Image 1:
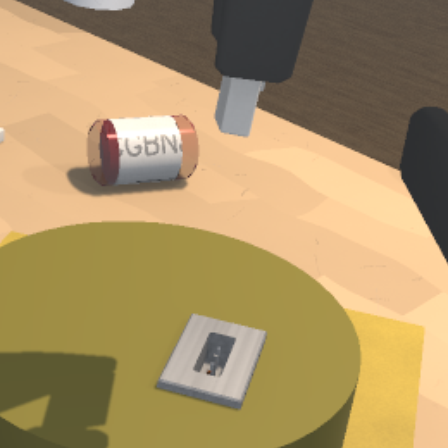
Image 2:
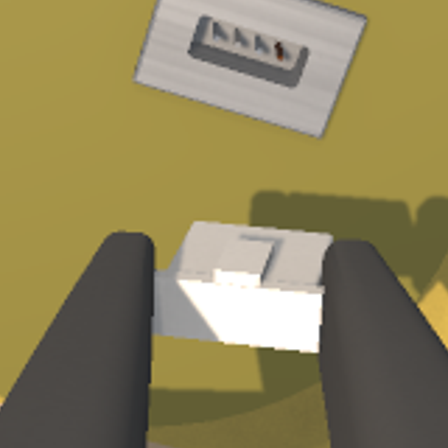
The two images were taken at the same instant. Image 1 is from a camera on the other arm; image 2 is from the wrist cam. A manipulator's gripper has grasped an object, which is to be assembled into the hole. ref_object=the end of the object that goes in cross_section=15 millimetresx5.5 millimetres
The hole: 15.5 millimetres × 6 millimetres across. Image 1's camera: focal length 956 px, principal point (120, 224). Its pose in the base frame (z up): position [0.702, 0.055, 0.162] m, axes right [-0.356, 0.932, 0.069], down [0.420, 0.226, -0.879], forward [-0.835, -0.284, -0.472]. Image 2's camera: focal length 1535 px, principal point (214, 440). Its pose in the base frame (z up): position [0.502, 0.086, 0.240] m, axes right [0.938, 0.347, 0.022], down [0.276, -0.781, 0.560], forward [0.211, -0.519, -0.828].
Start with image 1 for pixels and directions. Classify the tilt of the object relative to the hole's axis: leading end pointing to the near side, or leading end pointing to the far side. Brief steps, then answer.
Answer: If it were straight, the object would be seen about 68° from end-on
It's seen about 80° from end-on
Its rear end leans 80 - 68 = 12° to the far side, so its leading end points to the near side
So: Near side
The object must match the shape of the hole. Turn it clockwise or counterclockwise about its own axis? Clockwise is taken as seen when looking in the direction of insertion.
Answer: Clockwise
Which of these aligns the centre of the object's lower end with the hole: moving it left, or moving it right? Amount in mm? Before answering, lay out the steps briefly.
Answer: Leading end at (230, 127), hole at (215, 353)
Gap along the axis ≈ 51.9 mm
Pushed straight in, it lands at (200, 350)
Its miss has a component of 14.5 px left
Scale that way ≈ 4.68 px/mm
Offset = 14.5 / 4.68 = 3.1 mm
So: Right, 3.1 mm
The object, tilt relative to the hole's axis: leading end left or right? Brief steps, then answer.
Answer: Leading end at (230, 127)
10 mm back along its center line: (242, 75)
If it were straight, that would be at (237, 77)
The difference has a component of 4.5 px right
At about 5.41 px/mm, that's 4.5 / 5.41 = 0.8 mm
Its rear end leans asin(0.8 / 10) = 5° that way, so its leading end points left
So: Left
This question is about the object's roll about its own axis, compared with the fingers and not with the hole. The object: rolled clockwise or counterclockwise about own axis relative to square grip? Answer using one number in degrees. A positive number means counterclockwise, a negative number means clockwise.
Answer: 0
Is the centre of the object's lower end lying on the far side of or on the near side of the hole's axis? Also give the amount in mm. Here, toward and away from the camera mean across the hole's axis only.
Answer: Far side, 0.3 mm
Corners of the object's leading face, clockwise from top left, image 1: (213, 117), (240, 122), (249, 138), (219, 132)
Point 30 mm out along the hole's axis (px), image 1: (232, 231)
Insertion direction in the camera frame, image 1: [-0.07, 0.88, 0.47]
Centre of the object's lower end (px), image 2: (261, 251)
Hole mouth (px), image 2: (249, 52)
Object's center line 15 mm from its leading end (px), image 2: (239, 304)
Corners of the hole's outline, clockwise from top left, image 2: (200, 13), (311, 48), (296, 89), (186, 56)
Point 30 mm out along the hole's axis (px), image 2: (259, 142)
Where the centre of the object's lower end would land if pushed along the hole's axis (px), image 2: (243, 74)
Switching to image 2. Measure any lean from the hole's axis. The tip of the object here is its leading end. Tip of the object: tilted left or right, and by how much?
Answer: Right by 10°
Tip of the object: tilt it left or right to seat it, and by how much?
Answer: Left by 10°
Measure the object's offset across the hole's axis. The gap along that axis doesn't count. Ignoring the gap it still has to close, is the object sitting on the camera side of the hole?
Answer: No
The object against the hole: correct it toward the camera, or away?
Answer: toward the camera
